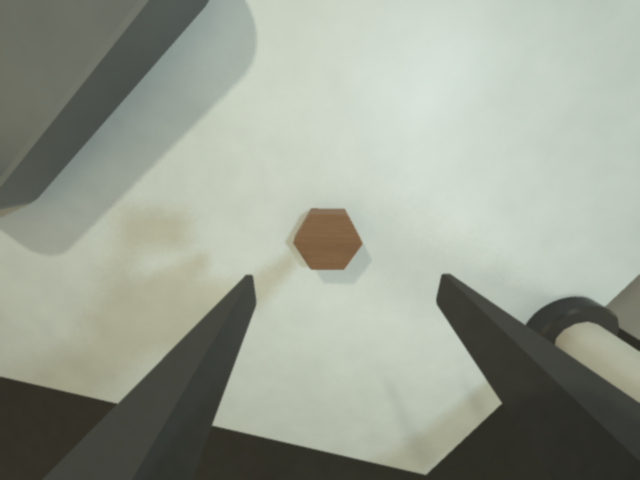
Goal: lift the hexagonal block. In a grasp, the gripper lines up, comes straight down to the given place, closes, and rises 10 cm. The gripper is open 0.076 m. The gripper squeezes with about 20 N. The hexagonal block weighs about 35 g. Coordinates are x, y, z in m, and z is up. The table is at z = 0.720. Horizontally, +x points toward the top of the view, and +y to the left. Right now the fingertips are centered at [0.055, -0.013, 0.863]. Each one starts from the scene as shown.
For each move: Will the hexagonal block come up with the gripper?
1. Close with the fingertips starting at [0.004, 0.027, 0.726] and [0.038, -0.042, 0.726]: Yes.
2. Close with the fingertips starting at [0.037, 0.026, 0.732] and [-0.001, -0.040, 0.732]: Yes.
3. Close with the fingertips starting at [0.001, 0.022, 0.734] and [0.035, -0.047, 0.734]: Yes.
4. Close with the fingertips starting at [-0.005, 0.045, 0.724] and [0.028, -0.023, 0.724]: No.
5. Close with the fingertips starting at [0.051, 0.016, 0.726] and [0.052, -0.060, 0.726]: No.
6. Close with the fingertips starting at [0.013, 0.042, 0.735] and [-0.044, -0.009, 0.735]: No.
